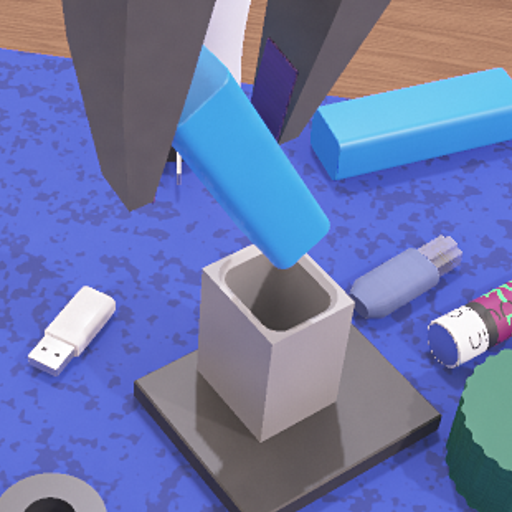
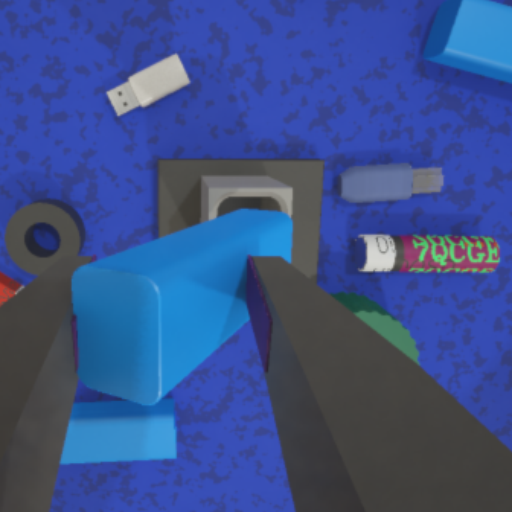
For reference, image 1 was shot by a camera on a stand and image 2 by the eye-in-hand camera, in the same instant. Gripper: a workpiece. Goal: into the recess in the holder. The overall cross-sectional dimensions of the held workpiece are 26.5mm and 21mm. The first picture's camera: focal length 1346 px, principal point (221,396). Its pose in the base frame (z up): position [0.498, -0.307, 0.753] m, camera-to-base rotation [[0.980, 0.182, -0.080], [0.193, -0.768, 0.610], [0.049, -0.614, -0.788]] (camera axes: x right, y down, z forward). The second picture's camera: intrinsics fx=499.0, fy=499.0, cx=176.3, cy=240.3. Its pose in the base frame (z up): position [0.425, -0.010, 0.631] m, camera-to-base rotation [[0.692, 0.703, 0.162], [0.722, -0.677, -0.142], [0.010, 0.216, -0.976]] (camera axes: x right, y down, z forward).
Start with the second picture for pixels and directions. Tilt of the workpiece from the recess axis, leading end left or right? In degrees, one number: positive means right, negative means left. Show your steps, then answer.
Leading end at (261,248)
50 mm back along its center line: (194,288)
If it were straight, that would be at (297,296)
The difference has a component of 98.8 px left
At about 4.01 px/mm, that's 98.8 / 4.01 = 24.6 mm
Its back end leans asin(24.6 / 50) = 29° that way, so its leading end points right
So: 29
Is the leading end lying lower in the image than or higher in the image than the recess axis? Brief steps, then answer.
Leading end at (261,248), recess at (249,236)
Gap along the axis ≈ 26.1 mm
Pushed straight in, it lands at (249,233)
Its miss has a component of 3.0 px toward the top of the picture
Scale that way ≈ 2.5 px/mm
Offset = 3.0 / 2.5 = 1.2 mm
So: higher
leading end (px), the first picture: (282,223)
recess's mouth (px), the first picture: (278,285)
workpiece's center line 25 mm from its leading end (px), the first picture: (254,185)
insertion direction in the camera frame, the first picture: [-0.05, 0.61, 0.79]
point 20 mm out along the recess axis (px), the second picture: (257,247)
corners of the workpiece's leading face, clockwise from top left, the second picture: (233,207), (293,212), (289,290), (231,281)
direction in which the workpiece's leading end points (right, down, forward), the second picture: [0.48, -0.19, 0.85]
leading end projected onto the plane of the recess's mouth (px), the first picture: (275,282)
